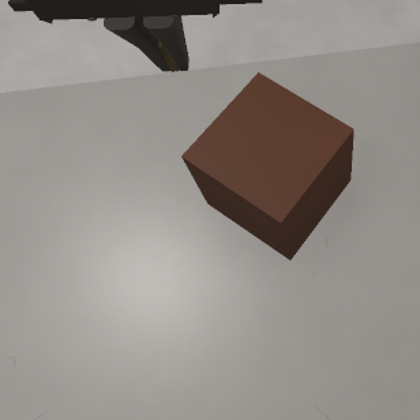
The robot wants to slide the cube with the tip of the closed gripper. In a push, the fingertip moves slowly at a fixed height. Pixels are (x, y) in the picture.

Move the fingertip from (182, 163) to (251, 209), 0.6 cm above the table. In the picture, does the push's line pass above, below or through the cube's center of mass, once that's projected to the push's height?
Below it

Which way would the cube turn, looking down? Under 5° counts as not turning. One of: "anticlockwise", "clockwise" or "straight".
anticlockwise
